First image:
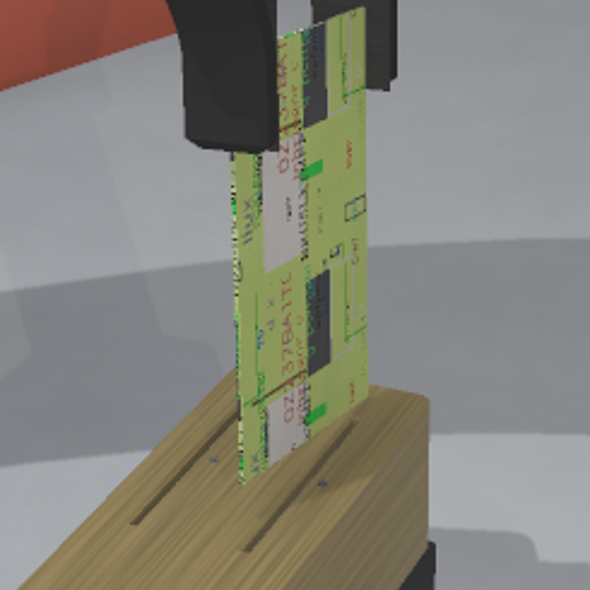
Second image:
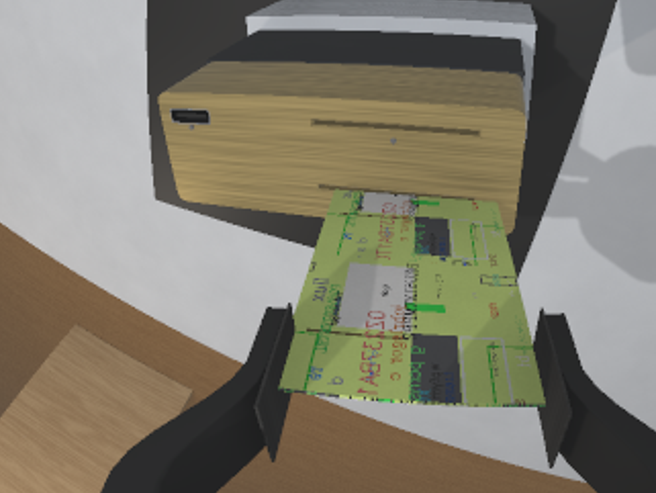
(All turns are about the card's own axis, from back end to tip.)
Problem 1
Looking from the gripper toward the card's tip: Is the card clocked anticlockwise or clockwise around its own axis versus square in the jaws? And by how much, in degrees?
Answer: 4 degrees clockwise

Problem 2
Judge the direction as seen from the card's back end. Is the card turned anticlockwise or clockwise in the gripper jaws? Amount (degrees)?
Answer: 4 degrees clockwise

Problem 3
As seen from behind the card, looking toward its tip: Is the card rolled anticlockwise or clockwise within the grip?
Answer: clockwise
